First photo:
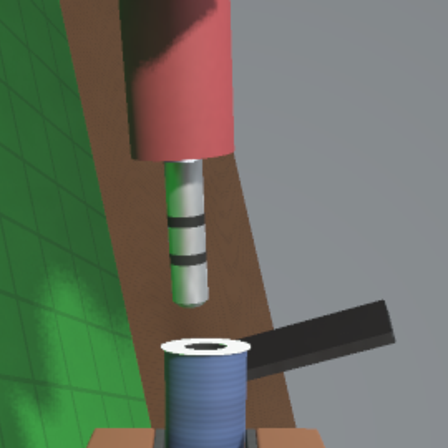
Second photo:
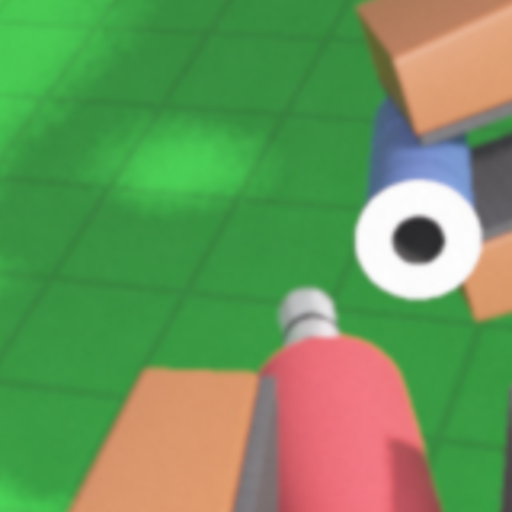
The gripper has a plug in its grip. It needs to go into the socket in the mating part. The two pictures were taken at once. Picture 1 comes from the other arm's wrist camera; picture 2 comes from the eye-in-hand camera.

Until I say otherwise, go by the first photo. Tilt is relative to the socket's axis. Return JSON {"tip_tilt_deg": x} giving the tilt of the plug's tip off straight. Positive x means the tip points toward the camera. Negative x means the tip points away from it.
{"tip_tilt_deg": -8}
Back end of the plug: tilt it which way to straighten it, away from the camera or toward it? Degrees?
Away from the camera, 8°
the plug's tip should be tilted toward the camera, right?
yes
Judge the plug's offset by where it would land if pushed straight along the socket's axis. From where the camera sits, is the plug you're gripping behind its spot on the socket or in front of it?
Behind
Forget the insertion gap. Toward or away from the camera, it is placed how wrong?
Too far away from the camera
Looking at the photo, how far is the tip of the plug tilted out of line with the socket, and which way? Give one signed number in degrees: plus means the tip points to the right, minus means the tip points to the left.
3°
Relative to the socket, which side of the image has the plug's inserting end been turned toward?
Right
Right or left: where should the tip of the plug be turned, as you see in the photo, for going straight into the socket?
left
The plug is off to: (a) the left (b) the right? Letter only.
a
